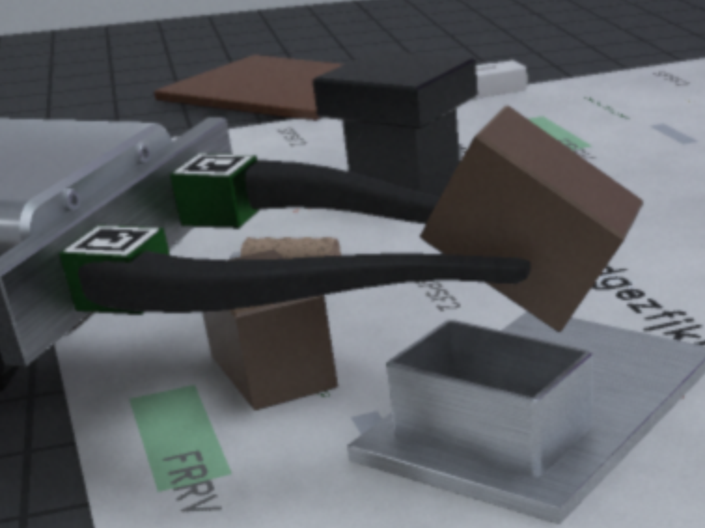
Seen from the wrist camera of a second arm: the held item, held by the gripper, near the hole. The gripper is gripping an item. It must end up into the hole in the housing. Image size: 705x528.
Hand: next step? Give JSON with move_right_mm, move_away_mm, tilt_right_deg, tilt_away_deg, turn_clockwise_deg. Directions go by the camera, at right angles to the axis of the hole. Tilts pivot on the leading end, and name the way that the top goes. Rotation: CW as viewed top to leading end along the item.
{"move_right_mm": -4.6, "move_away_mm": -7.6, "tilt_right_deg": -31, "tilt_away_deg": 10, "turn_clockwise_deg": 16}
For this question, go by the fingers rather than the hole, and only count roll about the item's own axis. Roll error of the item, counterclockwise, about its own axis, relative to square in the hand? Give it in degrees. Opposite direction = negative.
-2
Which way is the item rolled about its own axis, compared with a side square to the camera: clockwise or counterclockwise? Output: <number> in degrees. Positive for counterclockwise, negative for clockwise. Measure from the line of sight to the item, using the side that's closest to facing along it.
-2
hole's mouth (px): (488, 357)
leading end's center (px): (503, 267)
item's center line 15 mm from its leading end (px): (535, 215)
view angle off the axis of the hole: 64 degrees
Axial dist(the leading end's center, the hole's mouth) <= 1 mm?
no
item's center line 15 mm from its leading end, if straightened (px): (500, 203)
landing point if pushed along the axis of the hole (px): (507, 341)
